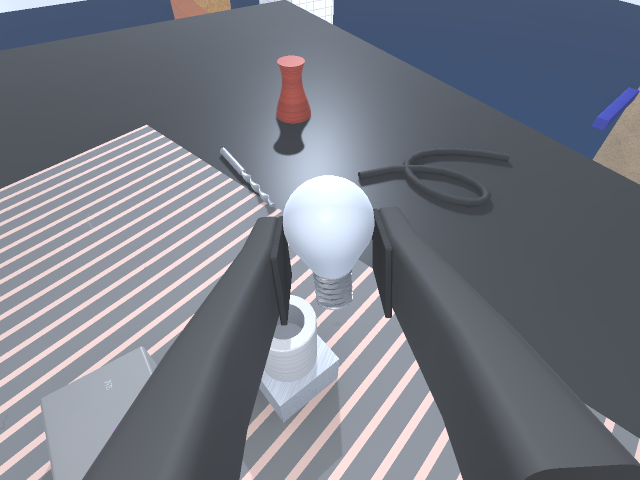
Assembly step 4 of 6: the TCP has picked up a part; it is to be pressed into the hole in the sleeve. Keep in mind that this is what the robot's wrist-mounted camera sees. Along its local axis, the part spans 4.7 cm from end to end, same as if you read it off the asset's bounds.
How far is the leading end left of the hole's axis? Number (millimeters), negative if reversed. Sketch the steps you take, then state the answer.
Leading end at x=334, y=299, hole at x=284, y=320
Gap along the axis ≈ 3.3 mm
Pushed straight in, it lands at x=334, y=303
Its miss has a component of 50.3 px right
Scale that way ≈ 2.71 px/mm
Offset = 50.3 / 2.71 = 18.6 mm
Answer: -18.6
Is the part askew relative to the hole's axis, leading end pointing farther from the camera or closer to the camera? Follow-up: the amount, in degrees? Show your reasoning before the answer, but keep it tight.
If it were straight, the part would be seen about 34° from end-on
It's seen about 53° from end-on
Its rear end leans 53 - 34 = 19° farther from the camera, so its leading end points closer to the camera
Answer: 19 degrees closer
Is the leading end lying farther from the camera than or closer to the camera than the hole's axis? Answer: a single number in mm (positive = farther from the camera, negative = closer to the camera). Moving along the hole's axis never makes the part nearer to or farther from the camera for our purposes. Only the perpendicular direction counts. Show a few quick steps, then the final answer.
Leading end at x=334, y=299, hole at x=284, y=320
Gap along the axis ≈ 3.3 mm
Pushed straight in, it lands at x=334, y=303
Its miss has a component of 15.1 px farther from the camera
Scale that way ≈ 2.35 px/mm
Offset = 15.1 / 2.35 = 6.4 mm
Answer: 6.4
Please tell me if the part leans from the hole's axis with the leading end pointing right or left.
right
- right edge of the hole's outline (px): x=304, y=320
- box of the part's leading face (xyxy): [316, 288, 352, 310]
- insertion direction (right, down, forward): [0.00, 0.68, 0.73]
